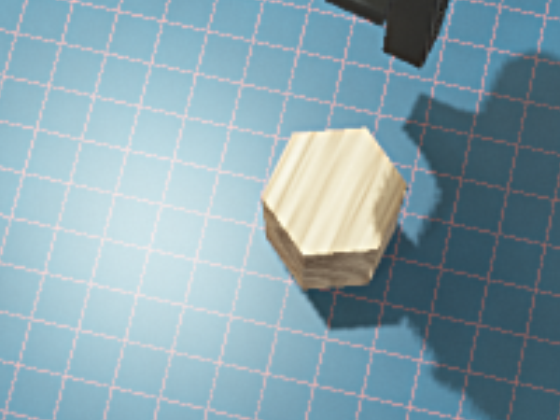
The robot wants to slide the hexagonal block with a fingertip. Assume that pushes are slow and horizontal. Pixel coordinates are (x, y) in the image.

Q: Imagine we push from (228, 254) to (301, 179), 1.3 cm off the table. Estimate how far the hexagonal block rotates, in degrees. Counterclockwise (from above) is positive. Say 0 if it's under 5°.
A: -50
